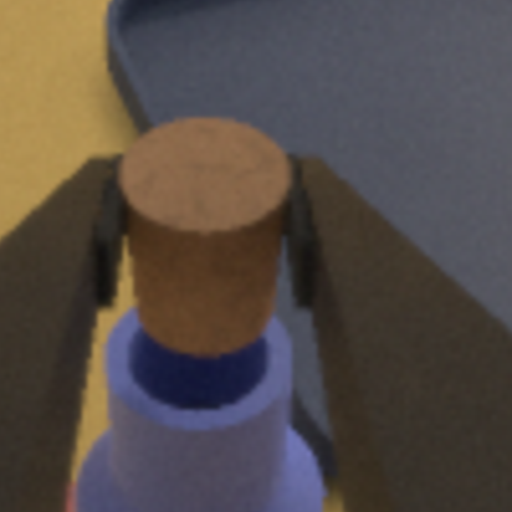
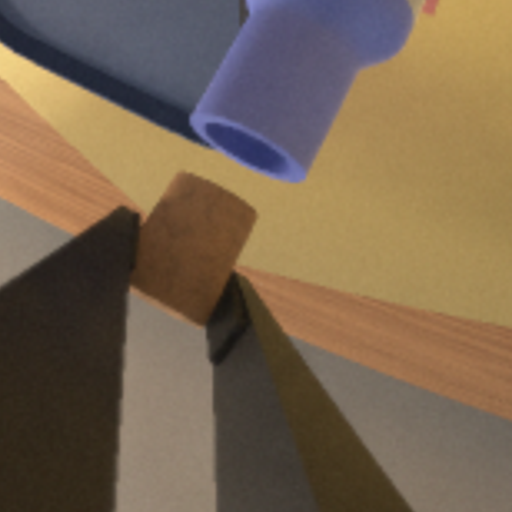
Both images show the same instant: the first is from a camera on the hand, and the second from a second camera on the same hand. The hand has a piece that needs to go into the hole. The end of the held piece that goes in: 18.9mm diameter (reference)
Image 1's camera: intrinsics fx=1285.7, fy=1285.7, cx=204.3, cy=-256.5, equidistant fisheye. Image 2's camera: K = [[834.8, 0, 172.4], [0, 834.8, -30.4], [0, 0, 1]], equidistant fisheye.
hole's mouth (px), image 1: [198, 355]
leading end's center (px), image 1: [204, 303]
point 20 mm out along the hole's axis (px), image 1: [197, 256]
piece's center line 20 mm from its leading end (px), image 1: [204, 194]
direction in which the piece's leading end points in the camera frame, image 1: [0.00, 0.92, 0.40]
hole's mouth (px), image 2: [247, 149]
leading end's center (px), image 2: [217, 195]
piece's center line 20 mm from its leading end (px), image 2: [165, 286]
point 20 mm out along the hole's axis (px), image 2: [198, 238]
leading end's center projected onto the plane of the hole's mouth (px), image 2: [244, 146]
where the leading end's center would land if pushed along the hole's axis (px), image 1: [204, 356]

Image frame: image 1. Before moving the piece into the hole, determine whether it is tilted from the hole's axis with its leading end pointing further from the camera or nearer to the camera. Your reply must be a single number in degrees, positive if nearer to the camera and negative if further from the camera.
0
